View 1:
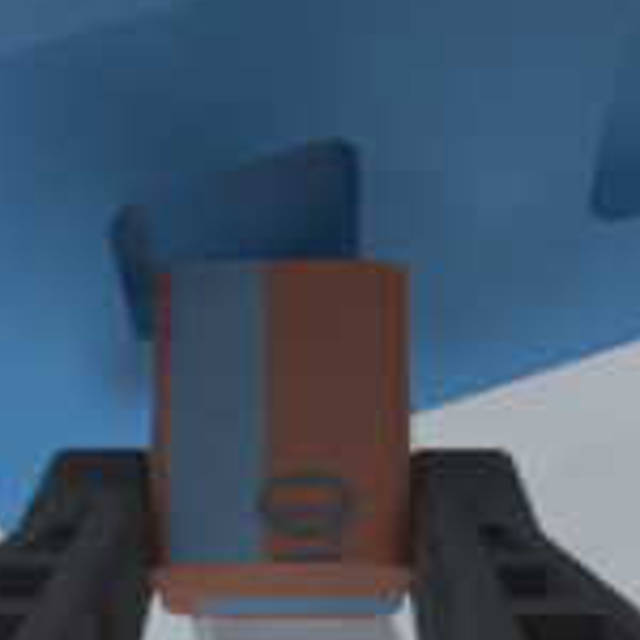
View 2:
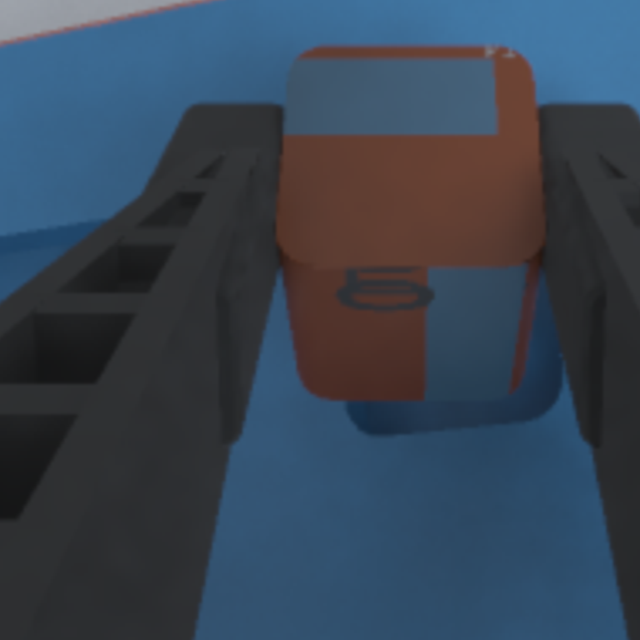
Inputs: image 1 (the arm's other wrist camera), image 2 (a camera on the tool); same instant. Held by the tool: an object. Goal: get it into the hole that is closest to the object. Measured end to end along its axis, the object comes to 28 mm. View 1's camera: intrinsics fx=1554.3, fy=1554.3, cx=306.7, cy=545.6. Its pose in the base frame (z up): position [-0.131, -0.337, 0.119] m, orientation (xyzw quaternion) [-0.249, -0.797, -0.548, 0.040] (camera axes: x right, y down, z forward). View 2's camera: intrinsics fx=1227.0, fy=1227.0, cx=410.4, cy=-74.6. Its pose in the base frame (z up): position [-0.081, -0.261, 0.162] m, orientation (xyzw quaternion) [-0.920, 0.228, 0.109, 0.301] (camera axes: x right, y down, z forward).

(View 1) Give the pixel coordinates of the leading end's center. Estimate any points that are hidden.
(282, 310)
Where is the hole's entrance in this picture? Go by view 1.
(241, 247)
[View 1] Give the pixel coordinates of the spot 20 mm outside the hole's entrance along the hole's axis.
(311, 416)
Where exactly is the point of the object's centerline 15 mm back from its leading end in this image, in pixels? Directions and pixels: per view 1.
(282, 461)
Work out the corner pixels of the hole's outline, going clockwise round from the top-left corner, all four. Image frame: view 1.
(101, 207), (360, 127), (360, 280), (137, 352)
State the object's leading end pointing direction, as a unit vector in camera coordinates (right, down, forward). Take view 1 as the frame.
[0.00, -0.97, 0.24]
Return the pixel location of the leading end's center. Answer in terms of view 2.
(410, 292)
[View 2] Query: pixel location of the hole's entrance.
(447, 310)
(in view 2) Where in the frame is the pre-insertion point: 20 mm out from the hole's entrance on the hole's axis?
(382, 258)
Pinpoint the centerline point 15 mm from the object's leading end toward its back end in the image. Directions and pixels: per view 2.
(410, 219)
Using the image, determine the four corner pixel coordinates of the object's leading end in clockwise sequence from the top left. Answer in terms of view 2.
(307, 195), (513, 195), (527, 400), (294, 400)
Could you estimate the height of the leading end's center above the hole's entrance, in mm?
8.2
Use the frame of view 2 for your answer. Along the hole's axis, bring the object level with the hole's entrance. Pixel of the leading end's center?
(436, 311)
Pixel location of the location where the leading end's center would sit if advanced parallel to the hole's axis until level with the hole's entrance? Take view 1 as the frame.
(254, 243)
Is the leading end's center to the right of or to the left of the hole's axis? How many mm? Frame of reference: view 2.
1.3 mm left
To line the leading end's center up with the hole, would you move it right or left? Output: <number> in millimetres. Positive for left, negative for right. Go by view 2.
-1.3
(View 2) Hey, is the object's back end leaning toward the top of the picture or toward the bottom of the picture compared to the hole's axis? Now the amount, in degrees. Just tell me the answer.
11° up
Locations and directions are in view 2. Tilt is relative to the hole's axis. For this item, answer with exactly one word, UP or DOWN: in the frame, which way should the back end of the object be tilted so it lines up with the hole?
DOWN
